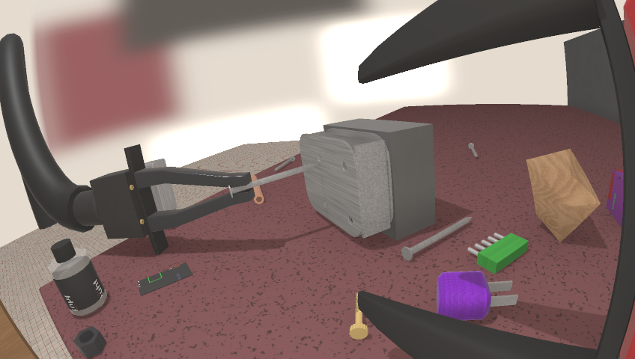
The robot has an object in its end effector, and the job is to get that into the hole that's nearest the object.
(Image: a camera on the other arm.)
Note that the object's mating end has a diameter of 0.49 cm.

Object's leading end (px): (319, 163)
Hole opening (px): (319, 157)
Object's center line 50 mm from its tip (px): (265, 180)
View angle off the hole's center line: 68 degrees
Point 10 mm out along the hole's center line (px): (308, 160)
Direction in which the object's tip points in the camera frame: [0.89, -0.29, 0.35]
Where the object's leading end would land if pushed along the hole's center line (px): (319, 163)
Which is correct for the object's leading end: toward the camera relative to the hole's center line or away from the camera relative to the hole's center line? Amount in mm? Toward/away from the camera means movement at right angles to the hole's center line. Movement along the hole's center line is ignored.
Can't tell exactly from this view: somewhere between 1 mm toward and 9 mm away. A closer look or another angle would help.
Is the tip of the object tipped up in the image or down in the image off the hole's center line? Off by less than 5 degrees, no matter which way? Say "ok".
ok
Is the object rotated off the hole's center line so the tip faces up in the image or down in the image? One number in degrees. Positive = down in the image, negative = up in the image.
-3
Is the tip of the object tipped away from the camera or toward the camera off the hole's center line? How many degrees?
Toward, 1 degree
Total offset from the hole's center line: 6 mm
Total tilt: 3 degrees
